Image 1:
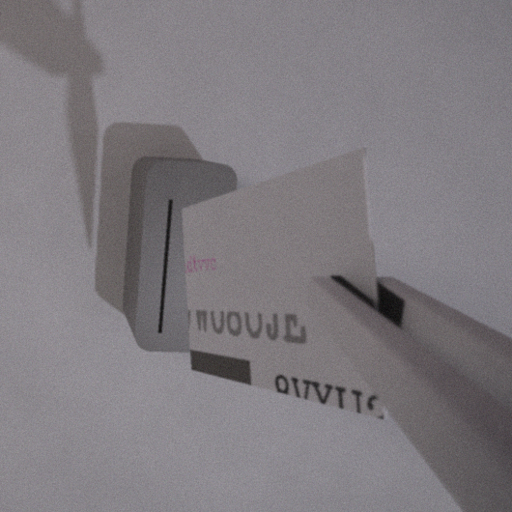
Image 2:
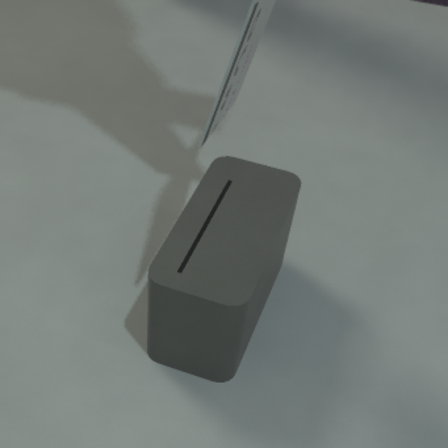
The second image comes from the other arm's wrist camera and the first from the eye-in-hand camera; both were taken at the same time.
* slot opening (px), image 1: [165, 267]
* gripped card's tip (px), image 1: [187, 288]
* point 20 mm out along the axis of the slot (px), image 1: [175, 280]
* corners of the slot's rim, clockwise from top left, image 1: [168, 201], [172, 201], [162, 331], [158, 331]
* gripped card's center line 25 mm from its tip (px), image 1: [224, 287]
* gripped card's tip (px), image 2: [218, 121]
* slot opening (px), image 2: [206, 223]
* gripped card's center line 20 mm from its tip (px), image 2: [244, 55]
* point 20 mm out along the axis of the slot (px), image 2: [211, 175]
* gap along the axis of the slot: 38.6 mm
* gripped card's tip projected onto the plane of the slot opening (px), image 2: [207, 220]
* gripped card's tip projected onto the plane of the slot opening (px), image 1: [165, 263]

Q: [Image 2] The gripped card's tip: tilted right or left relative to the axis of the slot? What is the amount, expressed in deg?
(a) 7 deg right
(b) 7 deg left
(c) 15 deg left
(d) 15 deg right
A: c

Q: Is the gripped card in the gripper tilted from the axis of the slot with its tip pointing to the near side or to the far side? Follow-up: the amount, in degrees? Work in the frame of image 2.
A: 13 deg to the near side

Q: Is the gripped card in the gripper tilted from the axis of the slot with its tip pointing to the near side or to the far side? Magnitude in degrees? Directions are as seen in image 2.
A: 13 deg to the near side

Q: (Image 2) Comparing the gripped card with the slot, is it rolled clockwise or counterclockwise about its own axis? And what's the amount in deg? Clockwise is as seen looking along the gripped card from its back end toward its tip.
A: 3 deg counterclockwise

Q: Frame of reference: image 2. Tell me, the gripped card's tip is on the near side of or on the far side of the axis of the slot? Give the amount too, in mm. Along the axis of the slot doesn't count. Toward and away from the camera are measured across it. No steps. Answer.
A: 1.7 mm to the far side

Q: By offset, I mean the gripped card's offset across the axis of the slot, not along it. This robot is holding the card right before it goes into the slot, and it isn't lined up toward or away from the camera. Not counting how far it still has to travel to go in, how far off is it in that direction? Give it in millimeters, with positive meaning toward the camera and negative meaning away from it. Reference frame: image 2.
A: -1.7 mm

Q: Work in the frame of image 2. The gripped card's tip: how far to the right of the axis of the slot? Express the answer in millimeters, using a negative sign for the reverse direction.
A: 0.4

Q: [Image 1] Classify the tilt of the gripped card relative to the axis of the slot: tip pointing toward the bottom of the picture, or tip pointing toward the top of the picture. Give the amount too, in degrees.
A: 15 deg down

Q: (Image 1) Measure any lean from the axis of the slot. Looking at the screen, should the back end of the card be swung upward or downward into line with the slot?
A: downward
